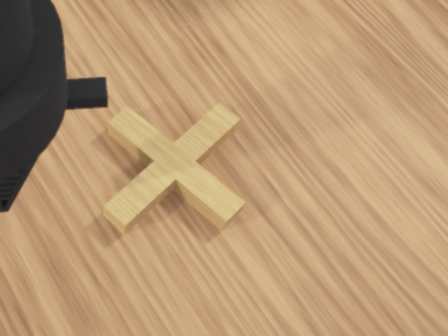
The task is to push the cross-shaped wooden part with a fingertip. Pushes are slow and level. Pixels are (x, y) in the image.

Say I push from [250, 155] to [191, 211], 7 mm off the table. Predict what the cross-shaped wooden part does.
It slides, and turns clockwise by about 35° (seen from above).
